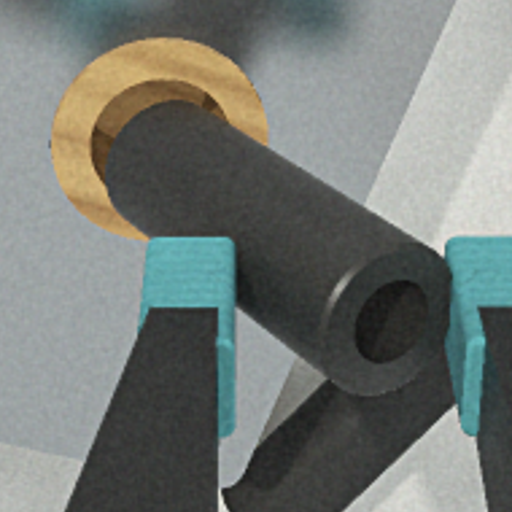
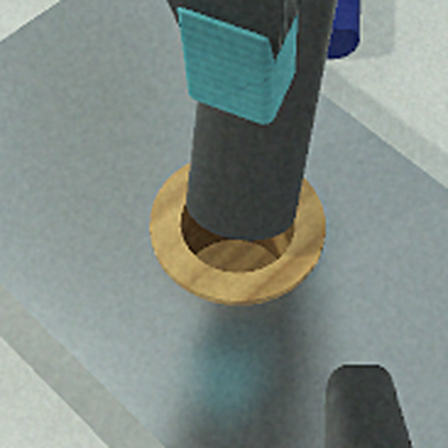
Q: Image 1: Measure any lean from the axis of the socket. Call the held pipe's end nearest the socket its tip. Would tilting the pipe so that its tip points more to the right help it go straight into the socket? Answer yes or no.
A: yes

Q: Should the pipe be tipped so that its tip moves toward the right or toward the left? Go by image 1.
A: Its tip should move toward the right.
